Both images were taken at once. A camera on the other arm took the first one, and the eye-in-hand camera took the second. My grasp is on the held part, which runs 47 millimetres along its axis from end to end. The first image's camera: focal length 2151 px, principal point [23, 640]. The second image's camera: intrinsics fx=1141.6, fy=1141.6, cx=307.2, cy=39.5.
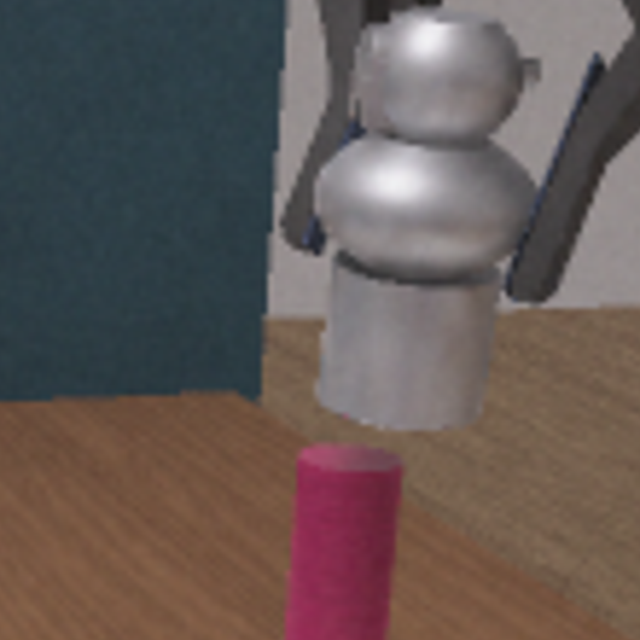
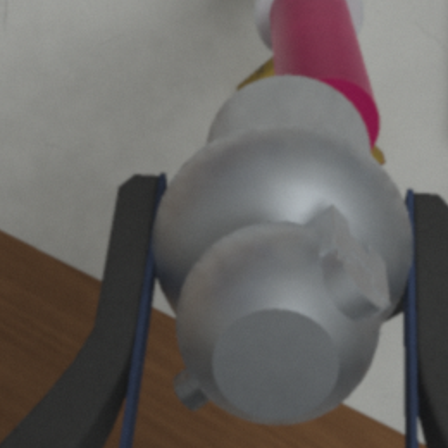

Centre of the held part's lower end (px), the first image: [398, 404]
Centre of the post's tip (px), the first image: [351, 457]
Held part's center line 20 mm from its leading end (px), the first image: [420, 245]
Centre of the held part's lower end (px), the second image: [288, 151]
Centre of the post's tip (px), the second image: [329, 125]
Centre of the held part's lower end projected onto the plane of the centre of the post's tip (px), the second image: [285, 125]
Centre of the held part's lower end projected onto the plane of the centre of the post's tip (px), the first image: [392, 465]
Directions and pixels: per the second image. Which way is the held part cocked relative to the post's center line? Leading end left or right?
Right
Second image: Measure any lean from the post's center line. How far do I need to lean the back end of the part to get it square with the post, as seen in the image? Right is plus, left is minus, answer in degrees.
3°
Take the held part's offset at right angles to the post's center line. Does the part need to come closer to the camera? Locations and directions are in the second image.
No.
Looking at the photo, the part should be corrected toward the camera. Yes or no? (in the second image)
No
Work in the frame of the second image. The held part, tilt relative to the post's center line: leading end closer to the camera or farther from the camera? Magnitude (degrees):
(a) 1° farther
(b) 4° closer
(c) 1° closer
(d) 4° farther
d
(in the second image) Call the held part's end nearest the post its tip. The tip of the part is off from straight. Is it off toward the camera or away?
away
